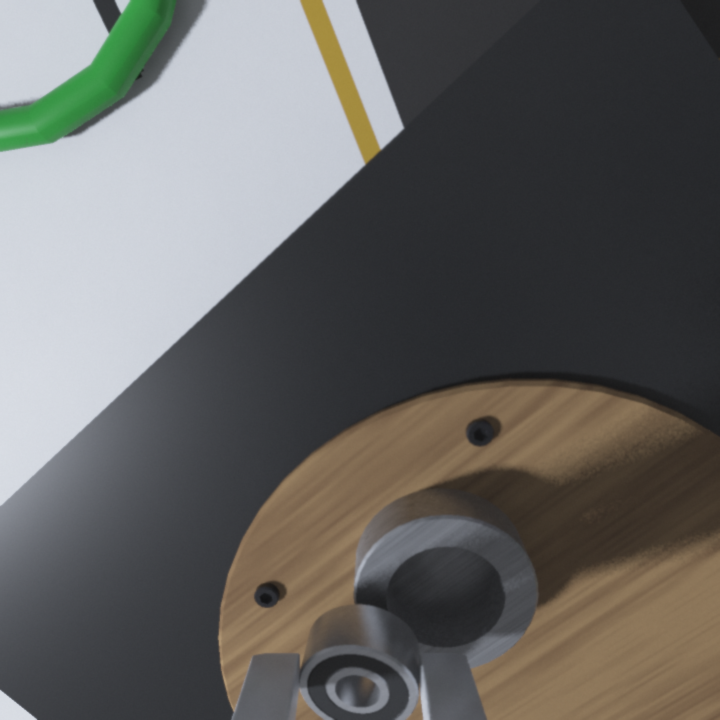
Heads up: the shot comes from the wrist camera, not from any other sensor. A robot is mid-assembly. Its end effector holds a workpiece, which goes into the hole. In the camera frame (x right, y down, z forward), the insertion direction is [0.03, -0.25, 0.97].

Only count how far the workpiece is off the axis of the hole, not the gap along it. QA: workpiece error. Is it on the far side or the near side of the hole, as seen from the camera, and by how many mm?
Far side, 7.2 mm
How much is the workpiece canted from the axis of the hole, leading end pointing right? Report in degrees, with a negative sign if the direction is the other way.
5.4
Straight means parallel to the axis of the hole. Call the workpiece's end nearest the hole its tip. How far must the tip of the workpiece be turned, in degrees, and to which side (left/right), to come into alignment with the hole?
5.4 degrees, left
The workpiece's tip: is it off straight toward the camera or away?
Toward, by 6.3°.
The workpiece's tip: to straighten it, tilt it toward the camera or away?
Away, by 6.3°.
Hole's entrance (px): (445, 598)
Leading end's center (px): (363, 647)
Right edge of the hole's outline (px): (505, 596)
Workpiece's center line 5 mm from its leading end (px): (359, 676)
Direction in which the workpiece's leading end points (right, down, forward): [0.12, -0.36, 0.93]
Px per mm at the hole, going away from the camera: 5.5
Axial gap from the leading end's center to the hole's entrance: 1.4 mm
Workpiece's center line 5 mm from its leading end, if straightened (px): (362, 673)
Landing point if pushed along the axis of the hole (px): (363, 640)
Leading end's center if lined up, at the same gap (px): (446, 605)
